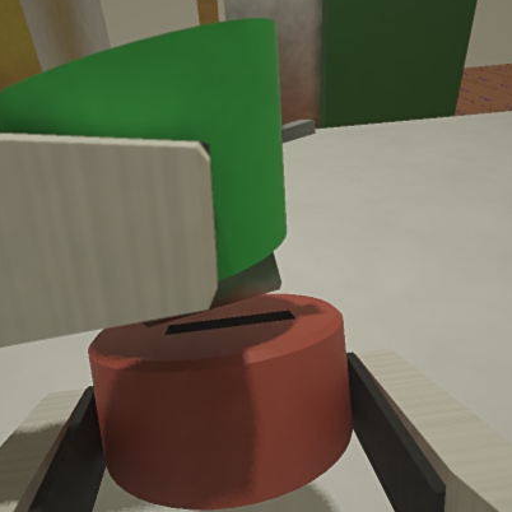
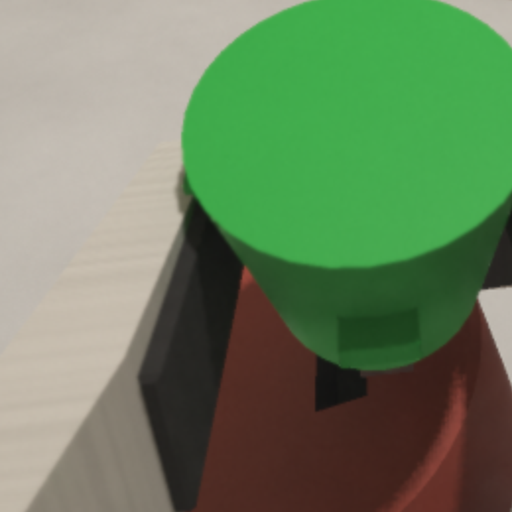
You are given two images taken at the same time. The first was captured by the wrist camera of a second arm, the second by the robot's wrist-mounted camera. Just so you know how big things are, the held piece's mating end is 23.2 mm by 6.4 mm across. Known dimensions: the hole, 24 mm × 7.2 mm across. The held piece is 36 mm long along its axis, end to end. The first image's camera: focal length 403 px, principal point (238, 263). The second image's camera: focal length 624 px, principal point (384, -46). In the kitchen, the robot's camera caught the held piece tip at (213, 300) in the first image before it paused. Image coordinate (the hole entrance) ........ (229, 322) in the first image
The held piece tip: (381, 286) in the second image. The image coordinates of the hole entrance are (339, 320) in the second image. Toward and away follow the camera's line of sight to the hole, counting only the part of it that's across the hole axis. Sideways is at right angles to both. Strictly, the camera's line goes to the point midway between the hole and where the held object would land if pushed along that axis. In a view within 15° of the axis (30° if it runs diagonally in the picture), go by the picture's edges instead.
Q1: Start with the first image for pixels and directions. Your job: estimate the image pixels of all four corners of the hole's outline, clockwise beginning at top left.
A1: (168, 325), (289, 310), (296, 318), (163, 335)
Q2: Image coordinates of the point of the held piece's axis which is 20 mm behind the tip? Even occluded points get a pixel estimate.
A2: (173, 184)
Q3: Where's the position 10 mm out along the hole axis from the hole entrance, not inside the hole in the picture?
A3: (223, 269)
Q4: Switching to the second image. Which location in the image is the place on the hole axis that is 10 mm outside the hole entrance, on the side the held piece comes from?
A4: (314, 271)
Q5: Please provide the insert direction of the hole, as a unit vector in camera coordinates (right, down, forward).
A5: [0.32, 0.88, 0.35]
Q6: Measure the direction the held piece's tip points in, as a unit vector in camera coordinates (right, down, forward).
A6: [0.06, 0.85, 0.52]
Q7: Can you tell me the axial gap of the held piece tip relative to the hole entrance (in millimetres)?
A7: 6.1
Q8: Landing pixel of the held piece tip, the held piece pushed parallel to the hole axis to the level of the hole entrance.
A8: (394, 316)
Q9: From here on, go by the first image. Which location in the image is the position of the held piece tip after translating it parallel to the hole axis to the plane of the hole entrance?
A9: (217, 336)
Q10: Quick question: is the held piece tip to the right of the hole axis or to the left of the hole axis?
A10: Left
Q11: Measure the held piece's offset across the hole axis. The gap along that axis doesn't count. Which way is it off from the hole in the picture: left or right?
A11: Left
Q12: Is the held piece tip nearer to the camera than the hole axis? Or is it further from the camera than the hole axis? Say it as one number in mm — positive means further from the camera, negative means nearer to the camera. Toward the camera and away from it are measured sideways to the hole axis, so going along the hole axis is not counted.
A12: -8.2
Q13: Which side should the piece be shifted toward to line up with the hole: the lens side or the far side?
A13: the far side
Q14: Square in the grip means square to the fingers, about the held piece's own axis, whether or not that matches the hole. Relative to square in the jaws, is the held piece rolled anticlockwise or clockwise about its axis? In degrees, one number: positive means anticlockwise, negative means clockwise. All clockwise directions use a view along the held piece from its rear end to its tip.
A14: 0
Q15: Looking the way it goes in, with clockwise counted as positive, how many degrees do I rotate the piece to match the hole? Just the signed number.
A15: -2
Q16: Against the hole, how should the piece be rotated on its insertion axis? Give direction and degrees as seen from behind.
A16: Anticlockwise 2°
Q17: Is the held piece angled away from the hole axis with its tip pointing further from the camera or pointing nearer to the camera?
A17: Further
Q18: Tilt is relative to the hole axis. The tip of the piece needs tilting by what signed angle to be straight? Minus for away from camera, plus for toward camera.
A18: +14°
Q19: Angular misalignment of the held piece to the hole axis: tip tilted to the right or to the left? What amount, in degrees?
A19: 11 degrees right
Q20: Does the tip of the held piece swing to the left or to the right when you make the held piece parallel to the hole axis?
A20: Left
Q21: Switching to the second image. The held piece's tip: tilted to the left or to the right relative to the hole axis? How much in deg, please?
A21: 10 degrees left
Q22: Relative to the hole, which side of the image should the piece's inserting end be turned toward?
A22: Right
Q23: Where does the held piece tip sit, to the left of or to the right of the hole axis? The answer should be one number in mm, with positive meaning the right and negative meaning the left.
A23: 7.0
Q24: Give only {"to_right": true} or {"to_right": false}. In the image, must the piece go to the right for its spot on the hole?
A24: {"to_right": false}
